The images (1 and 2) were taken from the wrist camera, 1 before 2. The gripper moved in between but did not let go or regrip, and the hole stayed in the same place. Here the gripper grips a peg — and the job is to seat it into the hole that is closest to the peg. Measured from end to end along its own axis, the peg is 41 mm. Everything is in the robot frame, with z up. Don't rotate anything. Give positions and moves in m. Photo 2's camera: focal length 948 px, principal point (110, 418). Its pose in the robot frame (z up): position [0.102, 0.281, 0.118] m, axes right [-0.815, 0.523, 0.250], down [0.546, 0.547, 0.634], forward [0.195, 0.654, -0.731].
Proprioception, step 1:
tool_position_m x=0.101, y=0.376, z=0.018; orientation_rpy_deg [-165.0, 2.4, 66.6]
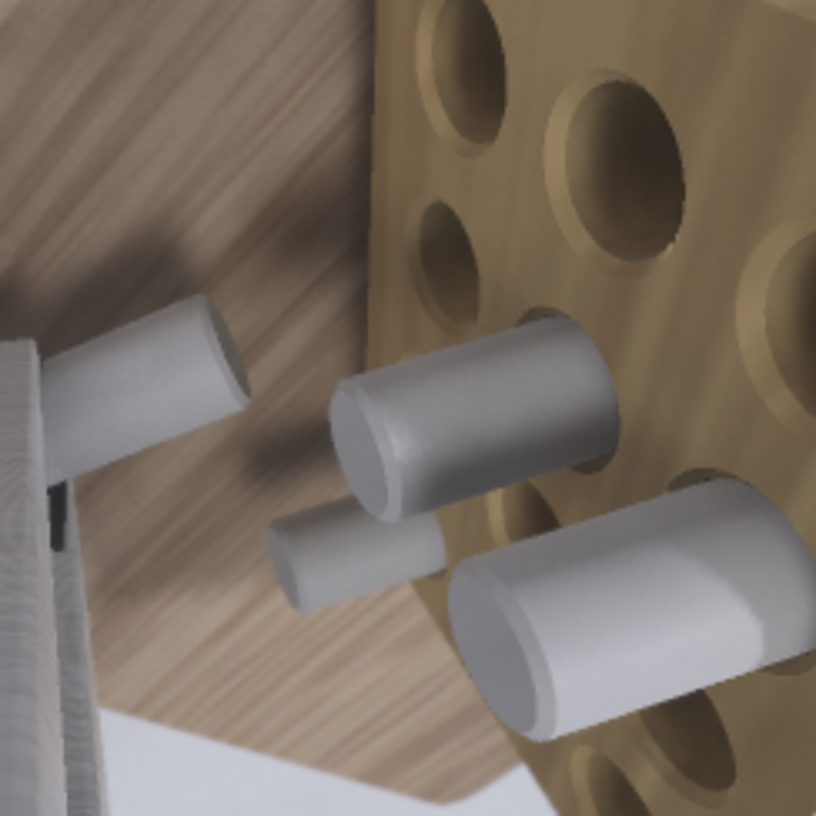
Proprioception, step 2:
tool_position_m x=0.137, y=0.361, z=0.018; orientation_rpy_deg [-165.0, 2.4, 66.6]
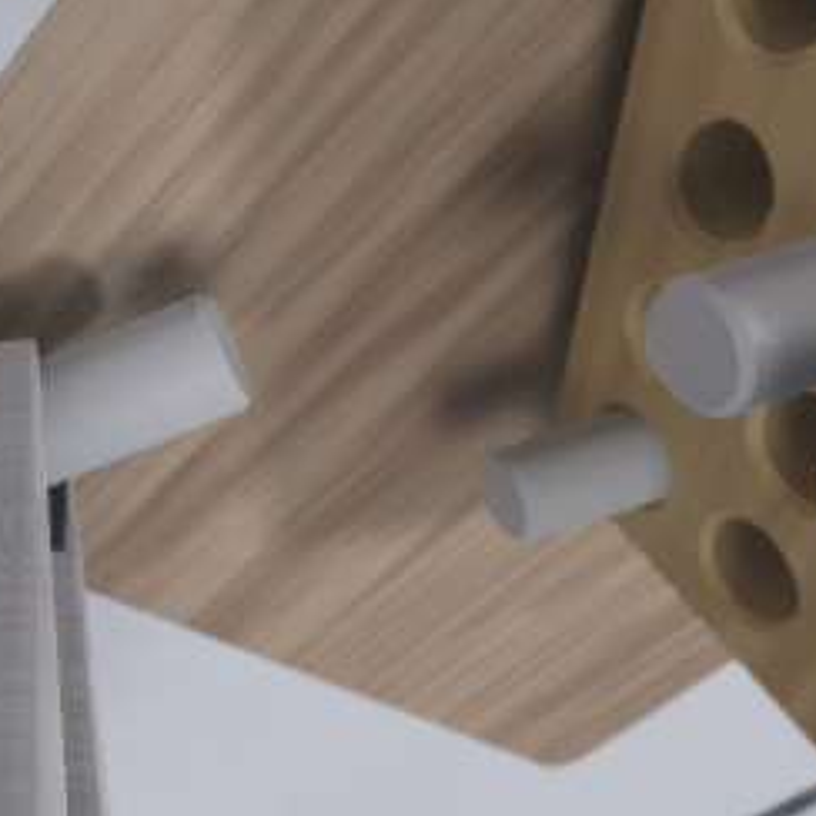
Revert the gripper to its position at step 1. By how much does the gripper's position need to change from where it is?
x=-0.036, y=0.015, z=0.000

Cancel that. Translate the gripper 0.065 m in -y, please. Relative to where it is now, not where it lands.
x=0.000, y=-0.065, z=0.000

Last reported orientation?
[-165.0, 2.4, 66.6]
